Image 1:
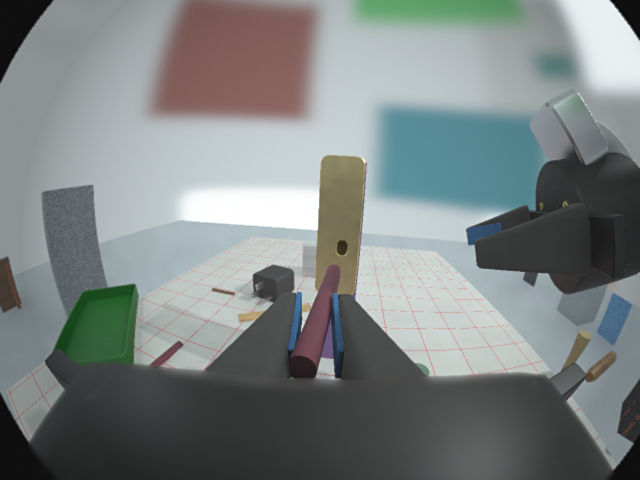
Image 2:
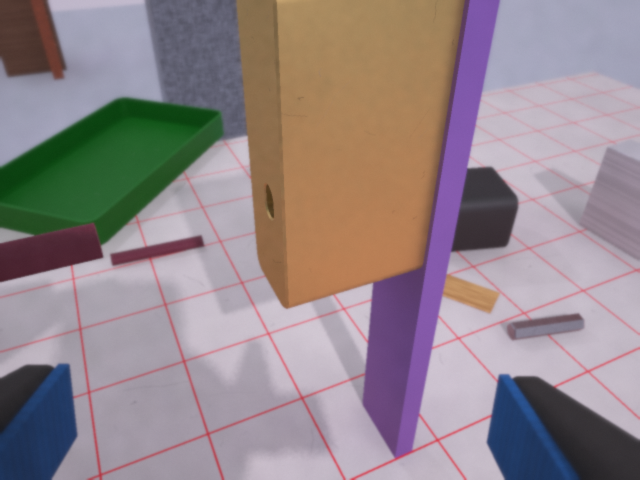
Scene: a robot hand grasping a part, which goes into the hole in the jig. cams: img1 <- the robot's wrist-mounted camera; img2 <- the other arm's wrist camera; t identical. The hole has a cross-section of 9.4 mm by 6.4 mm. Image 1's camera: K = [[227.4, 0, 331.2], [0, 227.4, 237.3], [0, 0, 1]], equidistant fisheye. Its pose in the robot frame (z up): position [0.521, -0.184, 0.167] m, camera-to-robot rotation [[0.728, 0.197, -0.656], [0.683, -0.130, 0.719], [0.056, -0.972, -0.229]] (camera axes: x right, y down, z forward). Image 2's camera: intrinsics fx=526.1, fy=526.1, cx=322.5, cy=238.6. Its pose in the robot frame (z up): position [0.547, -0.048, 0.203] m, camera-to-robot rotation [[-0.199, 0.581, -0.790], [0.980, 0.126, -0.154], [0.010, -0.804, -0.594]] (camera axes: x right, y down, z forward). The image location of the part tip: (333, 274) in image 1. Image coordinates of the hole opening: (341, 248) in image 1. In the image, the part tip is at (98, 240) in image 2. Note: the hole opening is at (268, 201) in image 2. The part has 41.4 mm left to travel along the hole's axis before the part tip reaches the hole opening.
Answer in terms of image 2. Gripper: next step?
It's lined up and straight, so slide it straight in.

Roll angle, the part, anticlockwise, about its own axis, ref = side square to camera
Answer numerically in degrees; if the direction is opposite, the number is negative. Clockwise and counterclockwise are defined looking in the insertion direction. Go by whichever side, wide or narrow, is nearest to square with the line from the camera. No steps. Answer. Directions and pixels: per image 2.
-34
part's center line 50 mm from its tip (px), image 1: (307, 354)
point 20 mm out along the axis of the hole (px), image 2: (191, 219)
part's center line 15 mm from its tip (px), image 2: (27, 256)
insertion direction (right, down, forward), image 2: [0.91, -0.24, 0.34]
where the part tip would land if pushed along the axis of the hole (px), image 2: (268, 201)
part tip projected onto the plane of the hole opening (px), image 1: (341, 248)
